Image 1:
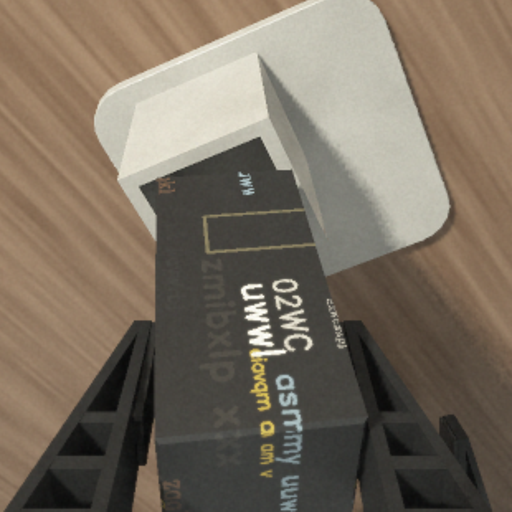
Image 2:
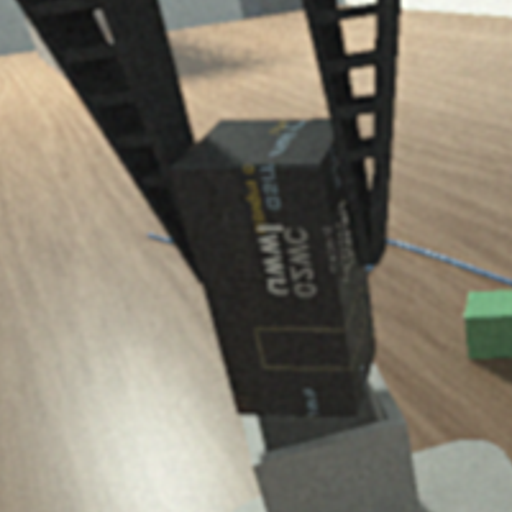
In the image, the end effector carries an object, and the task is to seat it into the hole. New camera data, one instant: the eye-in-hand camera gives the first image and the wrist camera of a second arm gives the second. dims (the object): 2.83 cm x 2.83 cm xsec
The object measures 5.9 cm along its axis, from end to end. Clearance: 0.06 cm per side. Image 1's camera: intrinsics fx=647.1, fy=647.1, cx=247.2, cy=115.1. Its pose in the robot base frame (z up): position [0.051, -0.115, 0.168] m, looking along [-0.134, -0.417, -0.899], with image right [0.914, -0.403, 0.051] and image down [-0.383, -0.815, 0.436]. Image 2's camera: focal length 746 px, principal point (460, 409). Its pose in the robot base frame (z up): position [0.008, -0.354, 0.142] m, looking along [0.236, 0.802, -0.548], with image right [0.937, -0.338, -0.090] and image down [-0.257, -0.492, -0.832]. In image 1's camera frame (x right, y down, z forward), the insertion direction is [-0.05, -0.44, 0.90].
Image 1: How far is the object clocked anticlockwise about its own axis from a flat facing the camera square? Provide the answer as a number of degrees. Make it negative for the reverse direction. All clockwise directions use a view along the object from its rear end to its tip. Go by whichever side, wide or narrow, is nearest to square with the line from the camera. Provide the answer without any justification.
-5
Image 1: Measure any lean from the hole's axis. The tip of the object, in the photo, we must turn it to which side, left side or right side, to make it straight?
right
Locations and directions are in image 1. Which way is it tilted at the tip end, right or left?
left
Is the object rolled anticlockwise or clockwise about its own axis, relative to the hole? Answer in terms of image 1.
Clockwise
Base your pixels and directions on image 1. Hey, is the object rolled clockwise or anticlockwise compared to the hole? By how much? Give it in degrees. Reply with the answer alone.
Clockwise, 24°
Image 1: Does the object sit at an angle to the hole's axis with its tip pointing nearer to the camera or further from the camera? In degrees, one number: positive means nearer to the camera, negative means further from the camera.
4
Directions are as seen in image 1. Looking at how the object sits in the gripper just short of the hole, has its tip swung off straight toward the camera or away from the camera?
Its tip has swung 4° toward the camera.
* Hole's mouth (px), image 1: (226, 212)
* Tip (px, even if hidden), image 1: (225, 225)
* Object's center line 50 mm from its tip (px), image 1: (253, 436)
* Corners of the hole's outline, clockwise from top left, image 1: (138, 186), (260, 136), (309, 236), (196, 280)
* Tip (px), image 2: (311, 382)
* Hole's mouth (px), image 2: (316, 405)
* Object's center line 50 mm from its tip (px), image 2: (273, 183)
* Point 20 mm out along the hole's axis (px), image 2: (300, 333)
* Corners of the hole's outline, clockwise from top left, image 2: (250, 392), (360, 364), (389, 419), (265, 453)
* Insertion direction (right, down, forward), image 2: [0.09, 0.83, 0.55]
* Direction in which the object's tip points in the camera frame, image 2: [0.03, 0.79, 0.61]
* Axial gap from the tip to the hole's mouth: 6.2 mm
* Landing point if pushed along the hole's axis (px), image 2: (316, 403)
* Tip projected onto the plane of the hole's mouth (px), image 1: (224, 209)
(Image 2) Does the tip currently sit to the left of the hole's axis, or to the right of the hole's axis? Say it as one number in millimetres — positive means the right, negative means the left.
0.0
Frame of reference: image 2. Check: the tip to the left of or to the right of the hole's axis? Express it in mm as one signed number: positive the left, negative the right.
0.0
